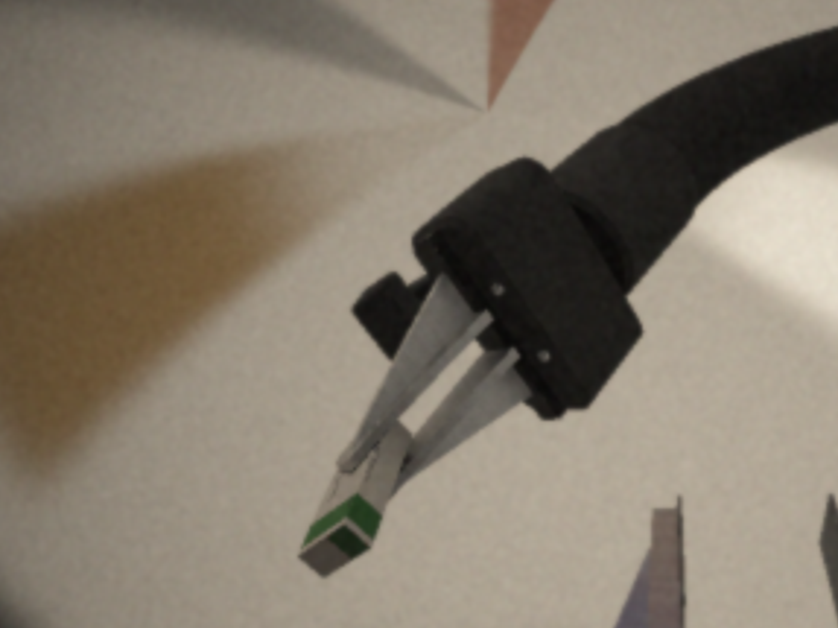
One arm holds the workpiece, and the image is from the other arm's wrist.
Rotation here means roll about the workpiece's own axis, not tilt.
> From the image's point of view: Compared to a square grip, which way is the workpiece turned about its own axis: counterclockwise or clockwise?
Counterclockwise

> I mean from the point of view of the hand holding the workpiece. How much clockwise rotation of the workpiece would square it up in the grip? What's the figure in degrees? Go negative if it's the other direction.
-5

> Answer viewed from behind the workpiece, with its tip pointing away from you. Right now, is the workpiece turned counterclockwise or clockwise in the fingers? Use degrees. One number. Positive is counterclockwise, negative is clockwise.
-5
